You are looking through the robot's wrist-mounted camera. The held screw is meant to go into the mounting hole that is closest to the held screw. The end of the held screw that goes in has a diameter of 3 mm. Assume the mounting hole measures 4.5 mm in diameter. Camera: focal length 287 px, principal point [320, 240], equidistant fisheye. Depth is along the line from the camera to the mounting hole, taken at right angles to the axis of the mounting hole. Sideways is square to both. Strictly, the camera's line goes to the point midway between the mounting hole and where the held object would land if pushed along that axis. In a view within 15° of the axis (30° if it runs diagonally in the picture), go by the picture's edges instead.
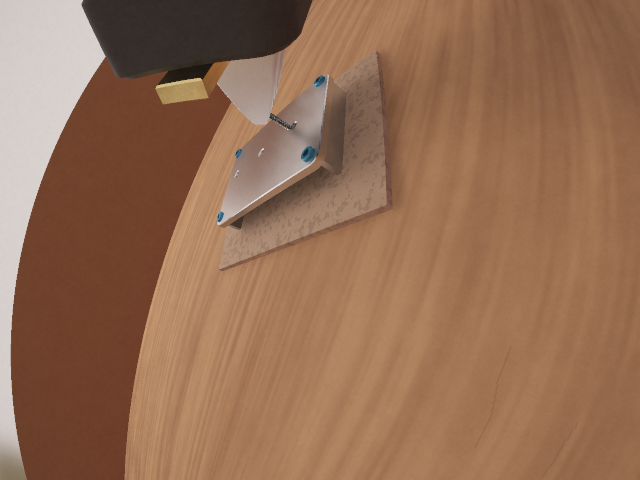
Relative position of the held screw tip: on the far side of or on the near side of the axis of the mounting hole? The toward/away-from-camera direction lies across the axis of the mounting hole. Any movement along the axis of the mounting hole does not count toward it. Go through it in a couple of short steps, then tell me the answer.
Tip at [289, 127], mounting hole at [293, 125]
Gap along the axis ≈ 0.3 mm
Pushed straight in, it lands at [289, 128]
Its miss has a component of 1.7 px to the far side
Scale that way ≈ 0.7 px/mm
Offset = 1.7 / 0.7 = 2.4 mm
Answer: far side
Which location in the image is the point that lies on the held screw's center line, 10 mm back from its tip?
[274, 118]
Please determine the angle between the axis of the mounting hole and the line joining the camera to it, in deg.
69
